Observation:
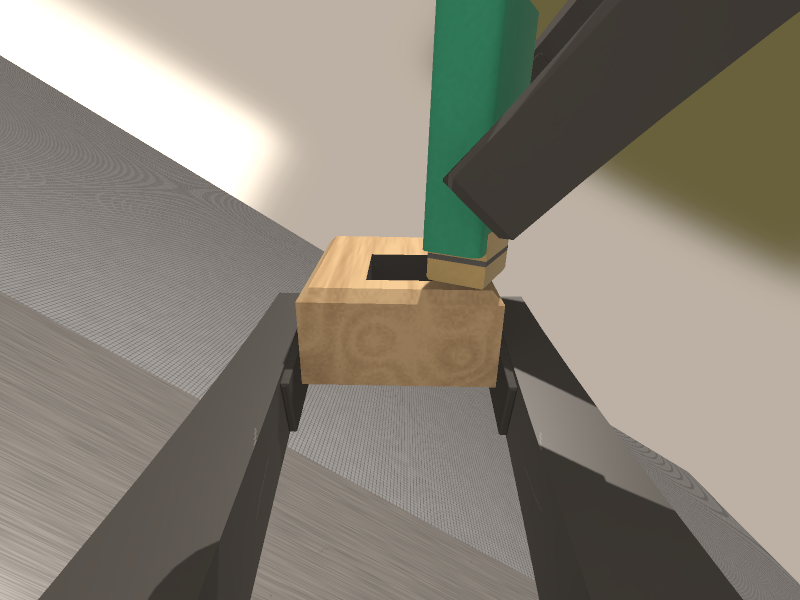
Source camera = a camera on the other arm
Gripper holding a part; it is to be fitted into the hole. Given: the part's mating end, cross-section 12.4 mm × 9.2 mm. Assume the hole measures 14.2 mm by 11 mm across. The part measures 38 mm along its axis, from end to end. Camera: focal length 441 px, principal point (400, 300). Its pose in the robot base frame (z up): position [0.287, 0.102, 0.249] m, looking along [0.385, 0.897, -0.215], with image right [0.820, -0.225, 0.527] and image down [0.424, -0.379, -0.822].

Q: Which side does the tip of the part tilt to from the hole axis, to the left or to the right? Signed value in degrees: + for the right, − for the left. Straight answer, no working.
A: -1
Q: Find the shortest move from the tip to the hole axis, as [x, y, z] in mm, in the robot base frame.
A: [-8.1, 7.3, -5.1]
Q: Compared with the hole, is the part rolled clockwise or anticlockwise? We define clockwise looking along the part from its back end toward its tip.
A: clockwise
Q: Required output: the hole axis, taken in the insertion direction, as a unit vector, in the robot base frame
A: [0.53, 0.00, -0.85]
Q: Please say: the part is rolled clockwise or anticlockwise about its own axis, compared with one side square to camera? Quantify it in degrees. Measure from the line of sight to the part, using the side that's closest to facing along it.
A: 18 degrees clockwise
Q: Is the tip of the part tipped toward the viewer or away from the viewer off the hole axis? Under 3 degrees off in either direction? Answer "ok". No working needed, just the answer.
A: ok
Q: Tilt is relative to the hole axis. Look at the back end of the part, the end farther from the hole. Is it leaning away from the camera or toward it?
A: Away
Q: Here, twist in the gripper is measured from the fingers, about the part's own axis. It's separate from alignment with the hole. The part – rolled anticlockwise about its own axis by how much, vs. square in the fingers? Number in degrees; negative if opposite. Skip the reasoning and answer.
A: -27
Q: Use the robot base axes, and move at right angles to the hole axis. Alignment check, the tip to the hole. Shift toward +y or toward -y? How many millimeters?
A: 7 mm +y
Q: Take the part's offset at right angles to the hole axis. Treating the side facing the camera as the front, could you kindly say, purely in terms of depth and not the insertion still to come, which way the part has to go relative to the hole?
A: Toward the back
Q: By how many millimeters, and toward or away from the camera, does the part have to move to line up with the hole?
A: 4 mm away from the camera.
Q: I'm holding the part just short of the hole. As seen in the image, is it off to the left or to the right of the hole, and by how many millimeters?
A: To the right, 11 mm
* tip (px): (467, 274)
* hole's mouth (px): (400, 266)
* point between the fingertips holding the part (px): (460, 197)
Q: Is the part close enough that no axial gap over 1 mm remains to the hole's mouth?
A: yes
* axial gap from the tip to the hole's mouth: 0 mm
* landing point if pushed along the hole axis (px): (467, 276)
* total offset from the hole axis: 12 mm
